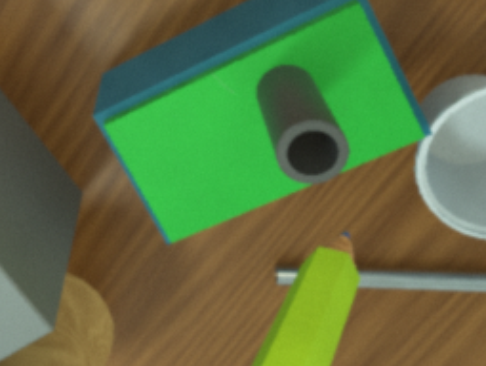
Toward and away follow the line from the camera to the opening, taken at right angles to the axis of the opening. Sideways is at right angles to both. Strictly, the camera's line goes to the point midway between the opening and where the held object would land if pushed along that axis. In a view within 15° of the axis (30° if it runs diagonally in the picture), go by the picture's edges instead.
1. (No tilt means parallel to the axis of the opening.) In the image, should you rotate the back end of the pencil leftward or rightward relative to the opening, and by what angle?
Rightward, 18°
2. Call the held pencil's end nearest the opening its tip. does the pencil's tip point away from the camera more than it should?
yes
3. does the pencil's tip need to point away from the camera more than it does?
no
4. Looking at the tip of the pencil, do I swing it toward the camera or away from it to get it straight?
Toward
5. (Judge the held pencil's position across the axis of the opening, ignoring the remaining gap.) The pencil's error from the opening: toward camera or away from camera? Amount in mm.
Away from camera, 7.6 mm.
